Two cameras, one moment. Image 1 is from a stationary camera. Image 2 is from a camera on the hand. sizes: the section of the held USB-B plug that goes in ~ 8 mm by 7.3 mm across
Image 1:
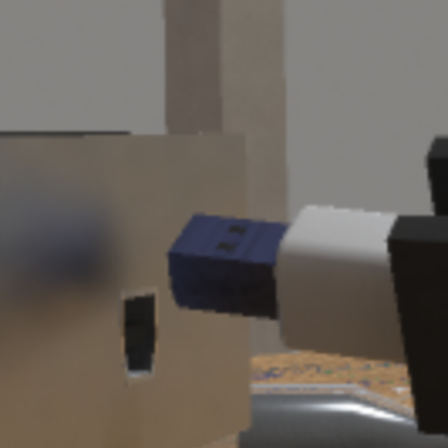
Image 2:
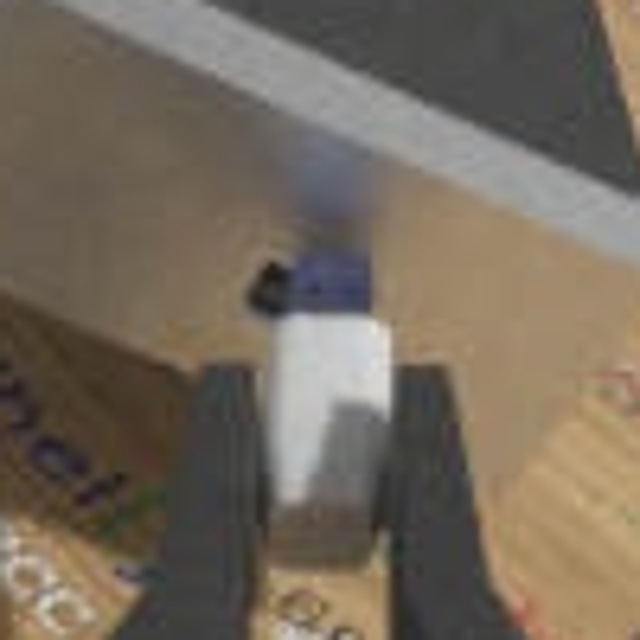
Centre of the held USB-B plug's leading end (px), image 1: (182, 262)
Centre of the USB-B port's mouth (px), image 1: (139, 335)
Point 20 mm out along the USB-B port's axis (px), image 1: (325, 339)
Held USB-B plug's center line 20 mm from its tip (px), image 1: (369, 285)
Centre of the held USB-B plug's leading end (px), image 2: (333, 279)
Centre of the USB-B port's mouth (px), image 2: (288, 301)
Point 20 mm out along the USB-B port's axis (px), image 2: (282, 422)
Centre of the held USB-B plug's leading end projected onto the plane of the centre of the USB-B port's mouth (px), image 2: (333, 255)
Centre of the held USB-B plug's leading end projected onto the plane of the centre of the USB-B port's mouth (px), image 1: (143, 262)
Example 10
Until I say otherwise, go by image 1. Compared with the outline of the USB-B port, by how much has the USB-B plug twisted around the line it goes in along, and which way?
Anticlockwise, 27°.
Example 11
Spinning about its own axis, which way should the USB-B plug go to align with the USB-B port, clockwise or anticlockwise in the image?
It should go clockwise.
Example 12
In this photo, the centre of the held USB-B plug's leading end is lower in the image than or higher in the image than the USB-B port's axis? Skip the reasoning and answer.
Higher
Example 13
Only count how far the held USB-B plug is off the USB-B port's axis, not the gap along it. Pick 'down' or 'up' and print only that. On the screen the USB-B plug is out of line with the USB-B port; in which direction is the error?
up
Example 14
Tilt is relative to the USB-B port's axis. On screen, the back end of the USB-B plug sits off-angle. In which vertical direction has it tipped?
Down
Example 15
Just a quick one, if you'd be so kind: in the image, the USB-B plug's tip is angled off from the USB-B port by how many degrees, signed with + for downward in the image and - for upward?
-6°
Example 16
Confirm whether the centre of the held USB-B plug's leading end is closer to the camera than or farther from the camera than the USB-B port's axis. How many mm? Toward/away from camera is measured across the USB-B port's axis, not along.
Farther, 0.8 mm
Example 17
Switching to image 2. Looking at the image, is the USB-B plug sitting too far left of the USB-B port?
No
